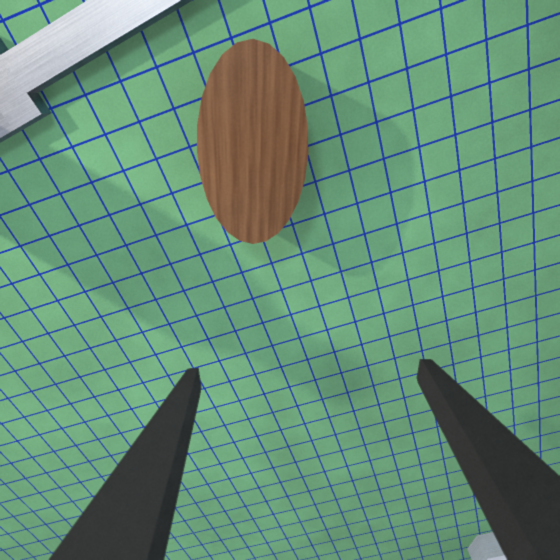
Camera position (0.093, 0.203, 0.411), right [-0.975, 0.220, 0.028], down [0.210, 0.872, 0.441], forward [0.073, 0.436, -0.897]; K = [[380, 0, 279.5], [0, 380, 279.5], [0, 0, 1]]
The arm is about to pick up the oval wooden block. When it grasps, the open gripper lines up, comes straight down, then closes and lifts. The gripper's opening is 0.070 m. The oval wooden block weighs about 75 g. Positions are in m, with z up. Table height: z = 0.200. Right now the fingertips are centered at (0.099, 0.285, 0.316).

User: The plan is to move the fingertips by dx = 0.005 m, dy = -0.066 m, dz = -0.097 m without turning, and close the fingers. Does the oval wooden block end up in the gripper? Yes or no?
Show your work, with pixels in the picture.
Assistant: Open fingertips: (179, 135) and (327, 131)
Their height above the table: 0.019 m
Way in: clear.
The fingers overlap it by 0.021 m from their tips.
Width at the pads: 0.047 m
Once gripped, the pads press on it head-on.
Weight: about 75 g
Center of mass: (254, 147), 0.006 m horizontally from the middle of where it's gripped
The pads can hold that.
Answer: Yes

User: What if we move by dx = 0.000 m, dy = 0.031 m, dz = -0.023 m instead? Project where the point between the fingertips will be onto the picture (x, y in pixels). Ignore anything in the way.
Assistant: (318, 394)

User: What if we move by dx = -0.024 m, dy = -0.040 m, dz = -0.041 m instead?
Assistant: (342, 203)
